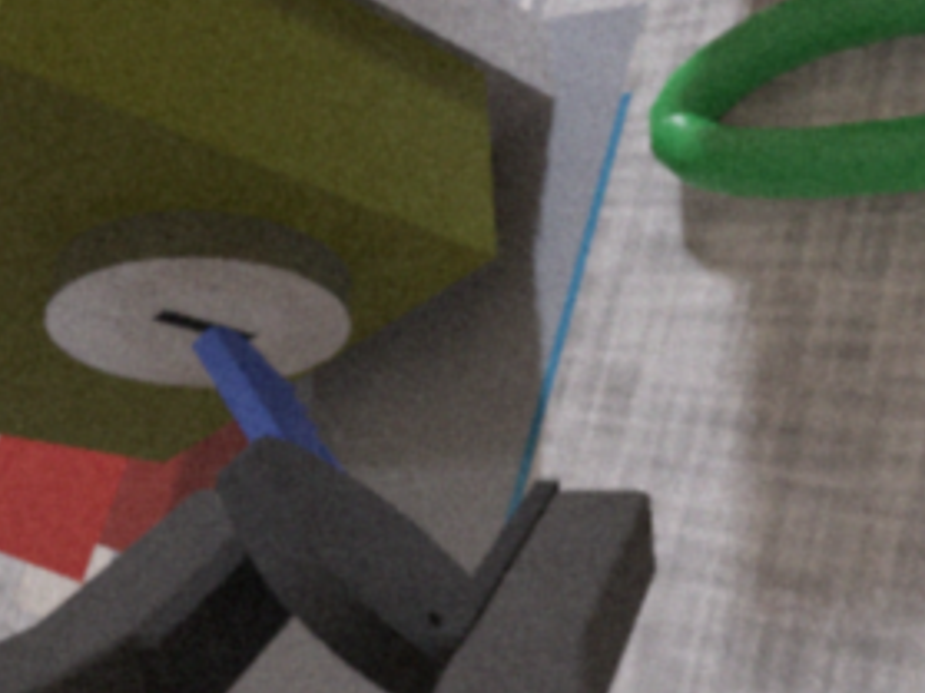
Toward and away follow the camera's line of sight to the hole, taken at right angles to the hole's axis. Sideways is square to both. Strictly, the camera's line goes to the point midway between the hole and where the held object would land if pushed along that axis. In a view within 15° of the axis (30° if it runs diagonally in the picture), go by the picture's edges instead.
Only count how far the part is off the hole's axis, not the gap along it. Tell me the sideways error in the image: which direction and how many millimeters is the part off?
Right, 2 mm
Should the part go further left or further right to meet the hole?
left
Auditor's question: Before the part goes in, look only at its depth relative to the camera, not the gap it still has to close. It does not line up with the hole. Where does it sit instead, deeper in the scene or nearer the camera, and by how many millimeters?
Nearer the camera, 19 mm
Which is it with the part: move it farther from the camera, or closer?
Move it farther from the camera, 19 mm.
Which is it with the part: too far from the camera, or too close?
Too close to the camera, 19 mm.
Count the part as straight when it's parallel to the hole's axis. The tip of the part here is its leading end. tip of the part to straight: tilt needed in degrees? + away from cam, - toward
-30.4°
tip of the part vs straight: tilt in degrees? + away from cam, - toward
+30.4°
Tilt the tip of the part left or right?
Right
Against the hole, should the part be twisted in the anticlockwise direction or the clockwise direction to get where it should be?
anticlockwise
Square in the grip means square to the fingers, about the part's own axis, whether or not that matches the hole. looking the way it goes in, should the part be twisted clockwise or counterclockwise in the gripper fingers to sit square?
clockwise
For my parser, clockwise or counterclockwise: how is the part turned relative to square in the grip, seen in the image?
counterclockwise
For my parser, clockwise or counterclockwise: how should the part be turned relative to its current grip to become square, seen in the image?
clockwise
